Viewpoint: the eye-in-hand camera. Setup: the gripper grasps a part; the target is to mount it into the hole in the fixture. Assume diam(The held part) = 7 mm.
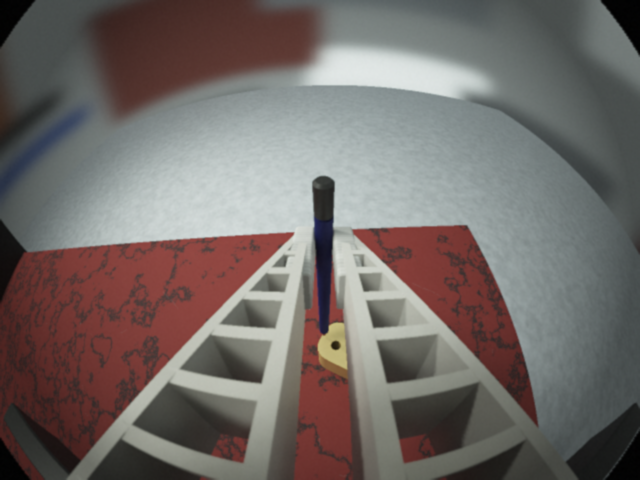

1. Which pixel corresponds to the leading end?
(324, 336)
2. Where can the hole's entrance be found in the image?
(335, 345)
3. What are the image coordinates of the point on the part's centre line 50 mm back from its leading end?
(324, 312)
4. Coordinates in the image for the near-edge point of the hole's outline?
(335, 350)
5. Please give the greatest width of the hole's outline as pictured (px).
10 px
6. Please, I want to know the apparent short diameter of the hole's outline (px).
10 px
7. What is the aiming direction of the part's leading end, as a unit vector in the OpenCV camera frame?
[0.02, 0.65, 0.76]
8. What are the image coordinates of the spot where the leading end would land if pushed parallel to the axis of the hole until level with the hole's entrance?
(324, 336)
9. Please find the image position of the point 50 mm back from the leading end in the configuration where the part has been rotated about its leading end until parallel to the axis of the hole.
(324, 312)
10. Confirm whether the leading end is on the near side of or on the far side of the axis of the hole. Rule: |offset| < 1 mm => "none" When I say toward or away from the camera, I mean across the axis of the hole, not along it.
far side
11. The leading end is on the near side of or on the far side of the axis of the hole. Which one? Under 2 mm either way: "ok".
far side
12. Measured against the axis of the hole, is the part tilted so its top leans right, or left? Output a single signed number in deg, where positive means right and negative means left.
0.0
